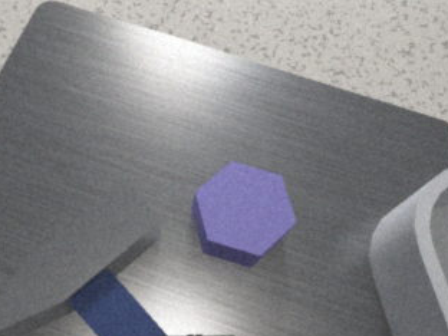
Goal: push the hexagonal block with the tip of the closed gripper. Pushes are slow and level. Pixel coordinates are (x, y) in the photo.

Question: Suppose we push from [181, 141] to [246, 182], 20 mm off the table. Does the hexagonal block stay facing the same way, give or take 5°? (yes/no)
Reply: no
